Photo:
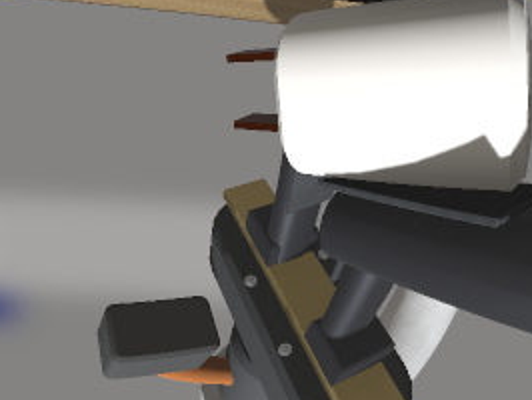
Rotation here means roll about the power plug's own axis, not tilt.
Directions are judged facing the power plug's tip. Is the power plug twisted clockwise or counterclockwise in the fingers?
clockwise
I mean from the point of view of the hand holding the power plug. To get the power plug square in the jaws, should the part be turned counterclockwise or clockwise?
clockwise
